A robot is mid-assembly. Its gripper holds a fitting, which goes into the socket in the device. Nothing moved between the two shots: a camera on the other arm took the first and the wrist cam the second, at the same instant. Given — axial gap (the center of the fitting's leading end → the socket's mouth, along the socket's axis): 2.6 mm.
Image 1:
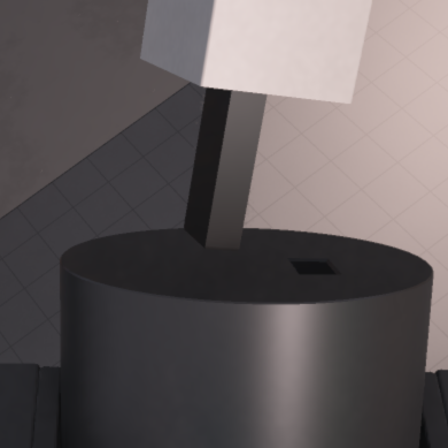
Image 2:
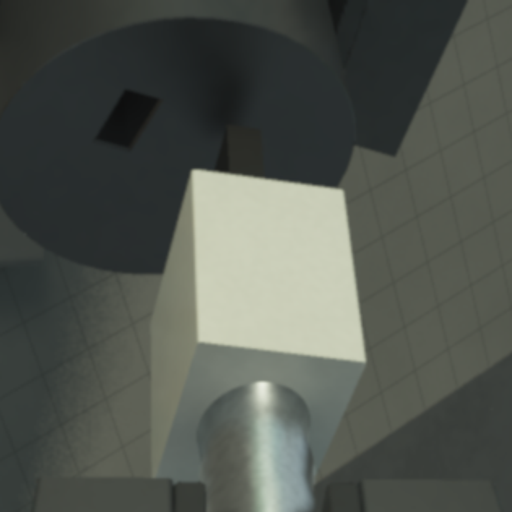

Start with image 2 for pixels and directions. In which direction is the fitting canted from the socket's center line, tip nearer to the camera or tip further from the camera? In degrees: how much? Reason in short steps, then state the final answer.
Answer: Tip at (235, 152)
30 mm back along its center line: (251, 405)
If it were straight, that would be at (283, 430)
The difference has a component of 25.8 px nearer to the camera
At about 6.81 px/mm, that's 25.8 / 6.81 = 3.8 mm
Its rear end leans asin(3.8 / 30) = 7° that way, so its tip points further from the camera
Answer: further, 7 degrees

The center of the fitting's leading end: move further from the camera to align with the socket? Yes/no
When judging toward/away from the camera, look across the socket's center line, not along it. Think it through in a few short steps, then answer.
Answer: Image 2: tip at (235, 152), socket at (127, 121)
Image 1: tip at (210, 240), socket at (313, 266)
Let g be the gap along the axis, d the offset away from image 2's camera, and s the offset to the right in image 2
s ≈ 9.2 mm
In image 2 it looks 3.9 mm out along the axis: 0.71 g + 0.7 d - 0.03 s = 3.9
In image 1 it looks 1.8 mm out along the axis: 0.98 g + 0.15 d - 0.14 s = 1.8
Solving: g = 2.6 mm, d = 3.3 mm
Answer: no

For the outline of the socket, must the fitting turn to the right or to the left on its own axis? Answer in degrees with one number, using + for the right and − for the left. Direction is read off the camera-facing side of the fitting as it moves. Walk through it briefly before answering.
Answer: Across its tip, its midline runs from (218, 150) to (252, 155)
Matched to the socket, that would run from (220, 147) to (250, 158)
So it's rolled about 15° to the left
Answer: 15
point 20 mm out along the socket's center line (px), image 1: (326, 36)
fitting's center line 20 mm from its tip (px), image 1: (250, 4)
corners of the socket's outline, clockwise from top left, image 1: (290, 258), (325, 259), (339, 274), (301, 273)
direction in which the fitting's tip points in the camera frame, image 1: [-0.14, 0.94, 0.31]
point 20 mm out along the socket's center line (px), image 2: (148, 296)
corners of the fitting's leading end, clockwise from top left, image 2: (226, 122), (260, 127), (244, 181), (211, 176)
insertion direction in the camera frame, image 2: [-0.09, -0.84, 0.53]
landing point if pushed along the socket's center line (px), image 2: (231, 131)
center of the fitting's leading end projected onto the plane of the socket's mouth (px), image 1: (209, 269)
